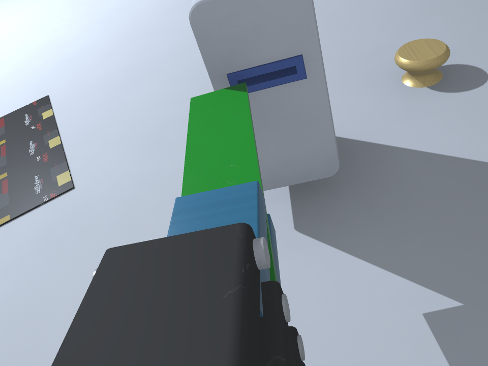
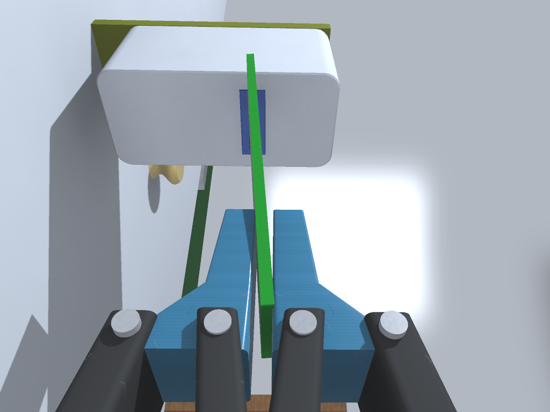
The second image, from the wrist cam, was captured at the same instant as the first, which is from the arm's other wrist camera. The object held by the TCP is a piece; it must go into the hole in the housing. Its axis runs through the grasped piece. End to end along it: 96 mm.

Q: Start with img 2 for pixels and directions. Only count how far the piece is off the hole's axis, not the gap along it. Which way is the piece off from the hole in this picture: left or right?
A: left
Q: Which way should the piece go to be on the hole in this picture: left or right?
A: right
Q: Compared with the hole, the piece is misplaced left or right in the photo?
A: Left
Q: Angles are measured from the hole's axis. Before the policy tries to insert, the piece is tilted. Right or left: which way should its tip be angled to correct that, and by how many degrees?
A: Right, 5 degrees
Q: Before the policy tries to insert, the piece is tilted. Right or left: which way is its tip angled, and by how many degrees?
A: Left, 5 degrees
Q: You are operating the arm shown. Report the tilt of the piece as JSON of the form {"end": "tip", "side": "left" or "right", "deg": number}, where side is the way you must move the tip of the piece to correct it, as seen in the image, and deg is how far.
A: {"end": "tip", "side": "right", "deg": 5}
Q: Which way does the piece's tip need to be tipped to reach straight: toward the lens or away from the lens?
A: Away from the lens, by 3°.
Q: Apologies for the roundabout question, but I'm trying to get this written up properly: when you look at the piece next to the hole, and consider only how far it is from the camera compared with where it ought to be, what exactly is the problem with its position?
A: It's too close to the camera
